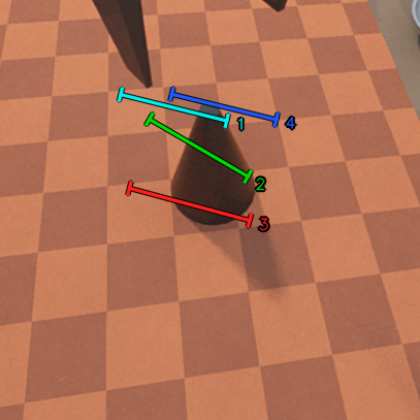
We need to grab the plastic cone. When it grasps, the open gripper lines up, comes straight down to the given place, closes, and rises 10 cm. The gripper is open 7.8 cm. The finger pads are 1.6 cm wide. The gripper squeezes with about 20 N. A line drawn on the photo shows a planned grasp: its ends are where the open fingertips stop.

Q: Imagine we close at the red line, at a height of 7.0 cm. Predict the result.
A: The fingers miss it, and close on air.
